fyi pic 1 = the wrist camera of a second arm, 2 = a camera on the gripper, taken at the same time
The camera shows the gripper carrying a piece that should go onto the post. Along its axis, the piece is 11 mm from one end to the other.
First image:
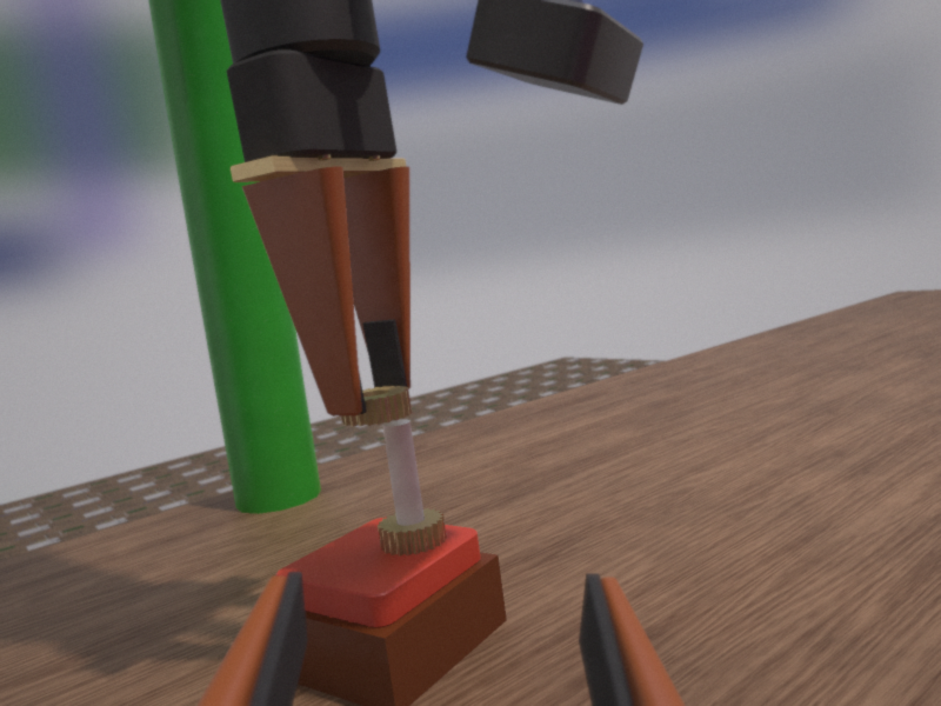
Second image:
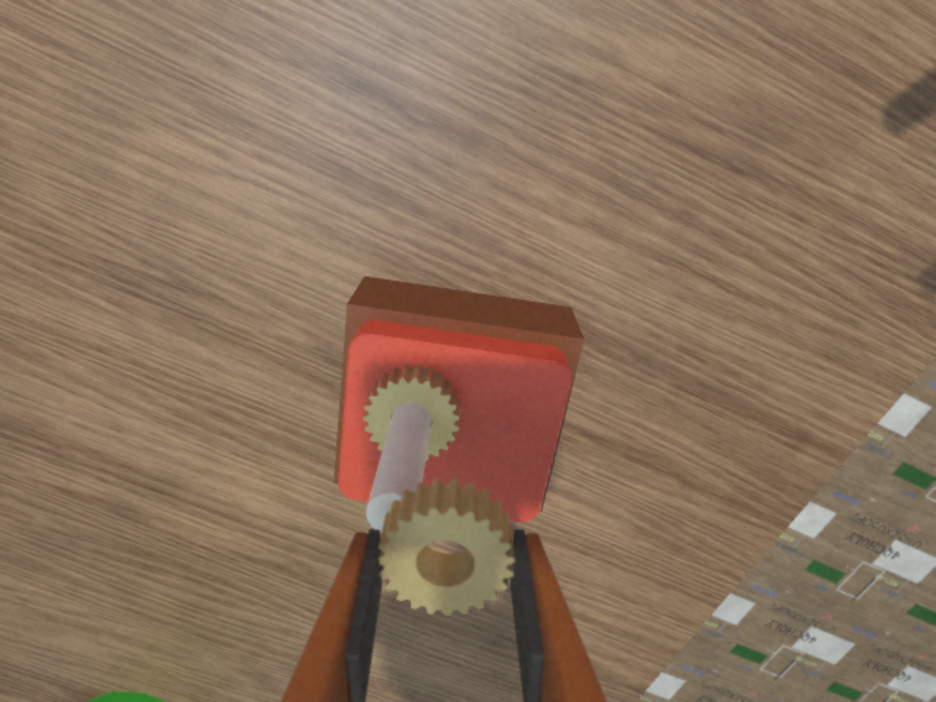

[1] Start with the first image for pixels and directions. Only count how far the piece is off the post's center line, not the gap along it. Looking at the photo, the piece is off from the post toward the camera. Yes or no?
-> Yes
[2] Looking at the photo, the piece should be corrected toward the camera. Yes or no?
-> No
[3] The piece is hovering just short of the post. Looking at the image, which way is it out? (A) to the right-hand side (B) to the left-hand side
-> B
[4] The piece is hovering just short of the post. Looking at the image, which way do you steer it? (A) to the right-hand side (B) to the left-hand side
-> A
